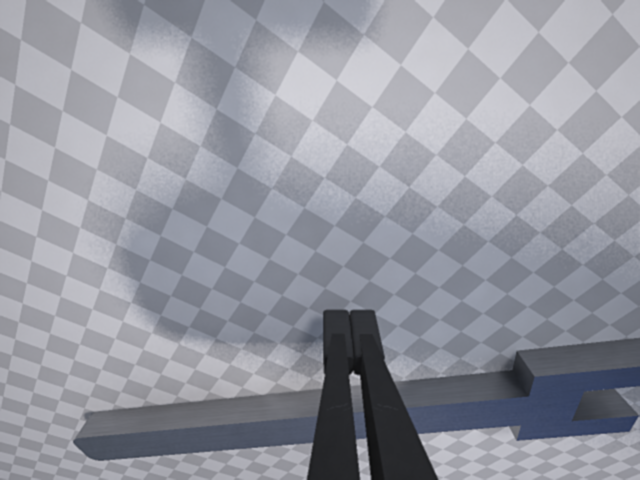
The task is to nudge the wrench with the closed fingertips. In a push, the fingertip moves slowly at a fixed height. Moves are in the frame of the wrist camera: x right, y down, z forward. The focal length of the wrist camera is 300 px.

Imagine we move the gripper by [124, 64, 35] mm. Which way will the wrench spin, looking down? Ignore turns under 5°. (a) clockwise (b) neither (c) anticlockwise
a

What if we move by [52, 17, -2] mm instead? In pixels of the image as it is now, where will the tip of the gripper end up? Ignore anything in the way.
[488, 367]

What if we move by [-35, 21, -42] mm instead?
[215, 453]
